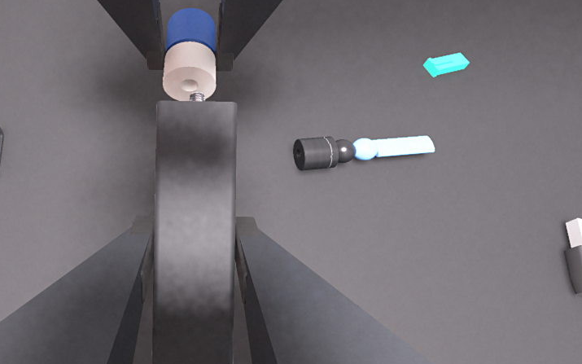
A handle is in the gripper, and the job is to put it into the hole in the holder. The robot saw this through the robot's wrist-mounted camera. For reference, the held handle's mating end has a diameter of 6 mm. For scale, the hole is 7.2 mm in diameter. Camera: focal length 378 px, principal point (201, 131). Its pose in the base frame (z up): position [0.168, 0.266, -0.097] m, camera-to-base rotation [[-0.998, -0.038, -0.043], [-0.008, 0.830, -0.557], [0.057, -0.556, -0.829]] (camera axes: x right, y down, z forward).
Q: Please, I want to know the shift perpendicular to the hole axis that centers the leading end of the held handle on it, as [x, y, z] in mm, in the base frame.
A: [3.1, 0.0, -2.2]
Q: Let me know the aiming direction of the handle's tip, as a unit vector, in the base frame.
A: [0.00, -1.00, 0.03]
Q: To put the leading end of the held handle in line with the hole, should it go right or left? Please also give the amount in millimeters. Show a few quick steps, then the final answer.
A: Tip at (197, 96), hole at (189, 85)
Gap along the axis ≈ 7.3 mm
Pushed straight in, it lands at (197, 81)
Its miss has a component of 7.9 px right
Scale that way ≈ 2.53 px/mm
Offset = 7.9 / 2.53 = 3.1 mm
Answer: Left, 3.1 mm
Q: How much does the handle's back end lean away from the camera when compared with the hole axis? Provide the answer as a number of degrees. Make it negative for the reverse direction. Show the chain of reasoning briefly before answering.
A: If it were straight, the handle would be seen about 50° from end-on
It's seen about 53° from end-on
Its back end leans 53 - 50 = 3° away from the camera, so its tip points toward the camera
Answer: 3
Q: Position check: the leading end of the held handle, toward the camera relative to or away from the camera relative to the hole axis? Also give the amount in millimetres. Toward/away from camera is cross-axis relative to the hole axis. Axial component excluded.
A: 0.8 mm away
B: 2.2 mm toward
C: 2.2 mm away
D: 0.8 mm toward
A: B
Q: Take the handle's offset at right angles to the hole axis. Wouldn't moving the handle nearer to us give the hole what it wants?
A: No
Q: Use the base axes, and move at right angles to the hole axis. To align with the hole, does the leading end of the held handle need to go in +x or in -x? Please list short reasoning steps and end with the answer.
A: Move right ≈ -3.1 mm, along [-1.00, 0.00, 0.02]
Move away from the camera ≈ 2.2 mm, along [-0.02, 0.02, -1.00]
x: -3.1 × -1.0 + 2.2 × -0.02 = 3.1 mm
Answer: +x
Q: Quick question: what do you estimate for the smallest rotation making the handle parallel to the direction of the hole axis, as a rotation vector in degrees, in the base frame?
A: [3, 0, 0]
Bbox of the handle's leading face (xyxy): [189, 91, 204, 100]
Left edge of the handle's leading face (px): (189, 95)
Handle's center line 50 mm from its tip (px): (194, 224)
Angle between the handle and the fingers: 45°
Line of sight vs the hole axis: 48°
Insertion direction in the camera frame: [0.01, -0.82, 0.57]
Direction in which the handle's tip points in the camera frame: [0.01, -0.85, 0.53]
